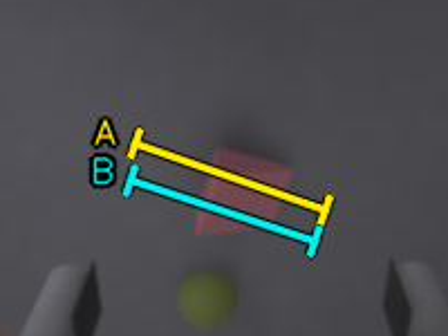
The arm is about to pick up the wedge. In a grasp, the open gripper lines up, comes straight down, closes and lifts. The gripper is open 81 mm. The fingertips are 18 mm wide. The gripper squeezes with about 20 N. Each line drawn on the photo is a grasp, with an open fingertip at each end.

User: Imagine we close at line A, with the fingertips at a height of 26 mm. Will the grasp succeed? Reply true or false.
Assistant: false
